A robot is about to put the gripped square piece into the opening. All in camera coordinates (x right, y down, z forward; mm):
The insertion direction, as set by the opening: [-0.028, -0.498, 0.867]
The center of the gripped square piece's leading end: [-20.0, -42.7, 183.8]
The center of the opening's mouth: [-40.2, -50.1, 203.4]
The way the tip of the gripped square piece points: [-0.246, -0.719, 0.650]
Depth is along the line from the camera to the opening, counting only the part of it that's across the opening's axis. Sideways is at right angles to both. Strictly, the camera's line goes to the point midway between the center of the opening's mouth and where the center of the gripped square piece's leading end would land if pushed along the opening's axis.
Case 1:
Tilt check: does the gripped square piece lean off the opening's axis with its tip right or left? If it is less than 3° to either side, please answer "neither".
left
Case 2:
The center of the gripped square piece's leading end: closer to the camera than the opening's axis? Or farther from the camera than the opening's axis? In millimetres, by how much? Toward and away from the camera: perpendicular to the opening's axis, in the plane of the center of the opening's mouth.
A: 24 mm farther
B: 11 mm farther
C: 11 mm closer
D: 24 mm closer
C
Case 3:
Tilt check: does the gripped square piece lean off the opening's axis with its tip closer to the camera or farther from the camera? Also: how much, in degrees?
11° closer
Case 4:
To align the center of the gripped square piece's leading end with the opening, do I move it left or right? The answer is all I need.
left
